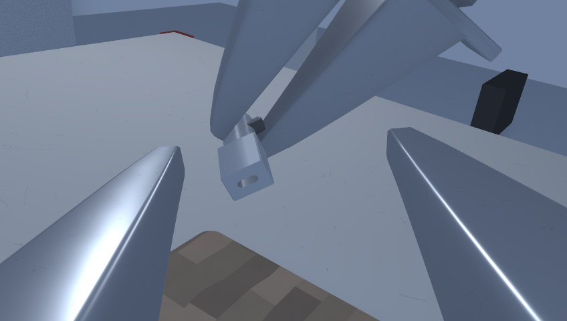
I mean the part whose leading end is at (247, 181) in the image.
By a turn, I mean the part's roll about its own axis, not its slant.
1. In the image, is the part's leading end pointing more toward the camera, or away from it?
Toward
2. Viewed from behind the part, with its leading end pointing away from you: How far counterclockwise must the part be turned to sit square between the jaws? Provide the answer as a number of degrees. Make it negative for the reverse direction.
-30
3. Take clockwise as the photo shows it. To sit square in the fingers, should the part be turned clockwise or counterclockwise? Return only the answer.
Counterclockwise
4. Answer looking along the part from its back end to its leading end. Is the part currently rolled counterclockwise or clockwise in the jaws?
Counterclockwise
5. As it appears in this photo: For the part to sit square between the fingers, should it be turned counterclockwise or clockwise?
Counterclockwise
